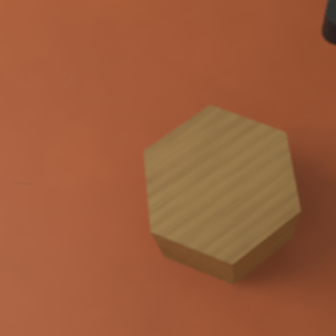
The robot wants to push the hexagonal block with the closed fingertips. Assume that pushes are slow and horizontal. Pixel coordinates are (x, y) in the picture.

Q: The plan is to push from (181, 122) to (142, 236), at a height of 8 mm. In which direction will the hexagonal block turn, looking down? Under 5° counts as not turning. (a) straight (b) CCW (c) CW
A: b
